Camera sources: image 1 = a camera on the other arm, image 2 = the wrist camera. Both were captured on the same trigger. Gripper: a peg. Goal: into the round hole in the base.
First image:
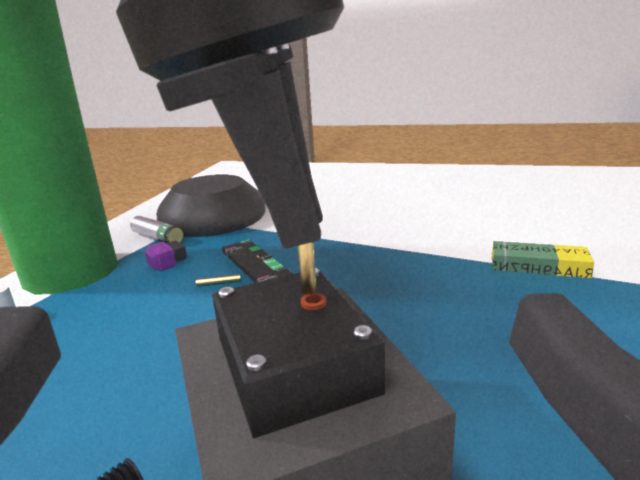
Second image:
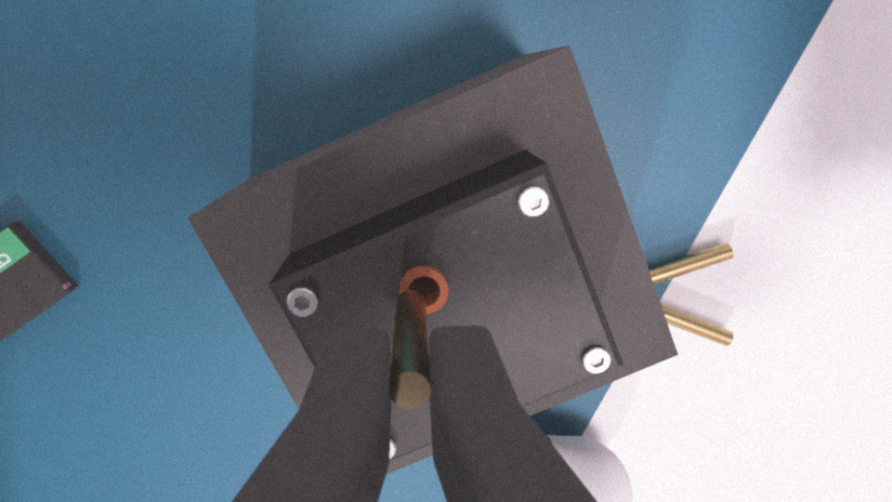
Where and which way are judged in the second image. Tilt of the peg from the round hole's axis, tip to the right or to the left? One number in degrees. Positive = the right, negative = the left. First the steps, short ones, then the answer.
Tip at [410, 304]
30 mm back along its center line: [409, 376]
If it were straight, that would be at [409, 376]
The difference has a component of 0.0 px to the right
At about 6.66 px/mm, that's 0.0 / 6.66 = 0.0 mm
Its tail end leans asin(0.0 / 30) = 0° that way
Final answer: 0
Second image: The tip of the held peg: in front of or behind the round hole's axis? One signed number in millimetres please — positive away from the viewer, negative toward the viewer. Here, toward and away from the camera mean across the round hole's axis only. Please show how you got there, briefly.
The second image: tip at [410, 304], round hole at [424, 291]
The first image: tip at [309, 290], round hole at [313, 299]
Let g be the gap along the axis, d the offset away from the second image's camera, and s the offset to the right in the second image
s ≈ -2.7 mm
In the second image it looks 2.3 mm out along the axis: 0.34 g + 0.94 d + 0.03 s = 2.3
In the first image it looks 3.4 mm out along the axis: 0.86 g + 0.04 d - 0.5 s = 3.4
Solving: g = 2.3 mm, d = 1.7 mm
Final answer: 1.7
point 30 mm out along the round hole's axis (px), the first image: [308, 227]
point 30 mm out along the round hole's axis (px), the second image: [427, 359]
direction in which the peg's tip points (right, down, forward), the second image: [-0.05, -0.28, 0.96]
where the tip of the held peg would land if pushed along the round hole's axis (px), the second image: [410, 300]
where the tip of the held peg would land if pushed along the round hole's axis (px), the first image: [309, 295]
